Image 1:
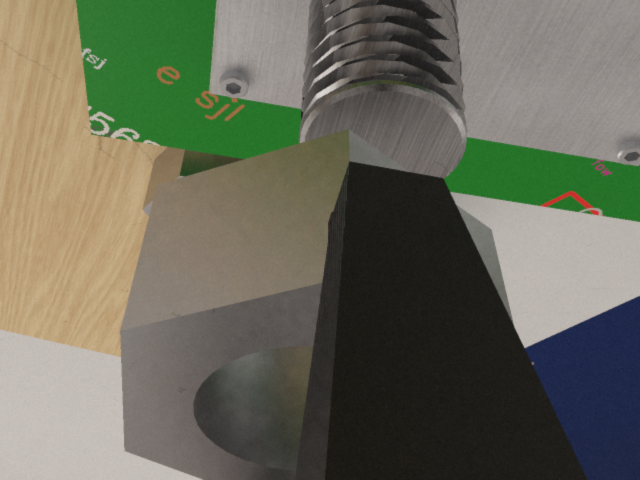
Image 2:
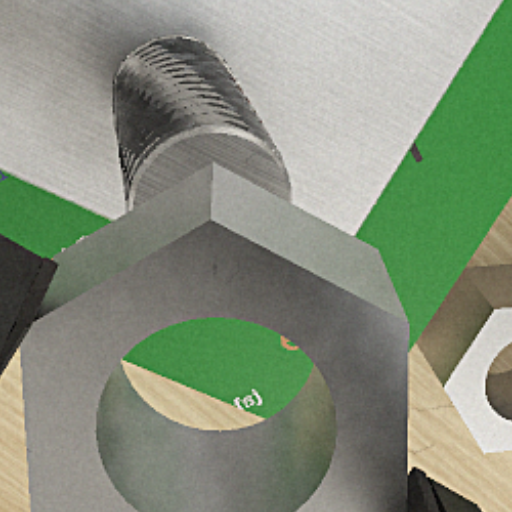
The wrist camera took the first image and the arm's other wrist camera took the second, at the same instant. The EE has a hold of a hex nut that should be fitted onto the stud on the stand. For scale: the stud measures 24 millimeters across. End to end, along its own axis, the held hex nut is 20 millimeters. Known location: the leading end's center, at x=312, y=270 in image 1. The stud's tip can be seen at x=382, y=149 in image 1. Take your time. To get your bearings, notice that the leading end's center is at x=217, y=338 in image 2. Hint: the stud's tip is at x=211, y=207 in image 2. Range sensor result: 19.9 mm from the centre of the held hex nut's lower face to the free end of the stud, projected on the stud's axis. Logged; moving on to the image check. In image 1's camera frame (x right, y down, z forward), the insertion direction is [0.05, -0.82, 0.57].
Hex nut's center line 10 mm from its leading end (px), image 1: x=311, y=335
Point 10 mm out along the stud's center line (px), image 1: x=382, y=206
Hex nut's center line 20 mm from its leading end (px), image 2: x=216, y=428
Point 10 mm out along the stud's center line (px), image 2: x=222, y=238
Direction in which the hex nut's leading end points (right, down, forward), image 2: [0.01, -0.18, 0.98]
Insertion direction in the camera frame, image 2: [-0.14, -0.28, 0.95]
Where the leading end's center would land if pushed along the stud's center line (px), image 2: x=197, y=262
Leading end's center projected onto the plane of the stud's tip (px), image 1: x=320, y=151

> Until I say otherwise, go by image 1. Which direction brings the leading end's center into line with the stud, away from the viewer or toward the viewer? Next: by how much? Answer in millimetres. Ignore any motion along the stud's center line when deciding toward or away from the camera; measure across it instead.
Toward, 0.8 mm

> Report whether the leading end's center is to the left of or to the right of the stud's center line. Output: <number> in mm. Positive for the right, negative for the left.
-8.6

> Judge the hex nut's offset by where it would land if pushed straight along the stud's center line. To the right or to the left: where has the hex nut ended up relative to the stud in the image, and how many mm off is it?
To the left, 8.6 mm

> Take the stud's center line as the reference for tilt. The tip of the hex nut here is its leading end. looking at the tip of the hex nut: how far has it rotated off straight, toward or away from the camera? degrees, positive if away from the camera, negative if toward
+10°

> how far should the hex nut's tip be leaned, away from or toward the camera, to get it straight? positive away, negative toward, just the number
-10°

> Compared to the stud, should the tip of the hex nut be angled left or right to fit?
Right.

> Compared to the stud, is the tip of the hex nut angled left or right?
Left.

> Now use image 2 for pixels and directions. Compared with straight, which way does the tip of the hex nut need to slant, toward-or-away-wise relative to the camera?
Toward the camera

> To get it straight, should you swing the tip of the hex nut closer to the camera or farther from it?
closer

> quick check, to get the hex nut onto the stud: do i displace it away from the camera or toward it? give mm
toward the camera, 7.6 mm

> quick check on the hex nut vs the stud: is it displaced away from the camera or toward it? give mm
away from the camera, 7.6 mm
